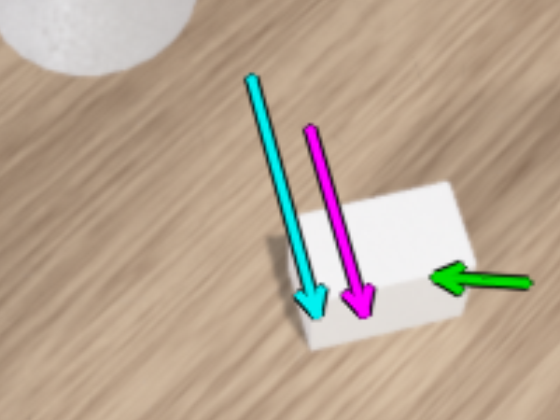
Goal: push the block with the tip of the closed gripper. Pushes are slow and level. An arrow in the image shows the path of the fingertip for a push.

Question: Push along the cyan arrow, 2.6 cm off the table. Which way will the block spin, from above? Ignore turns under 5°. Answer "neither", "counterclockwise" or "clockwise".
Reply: counterclockwise
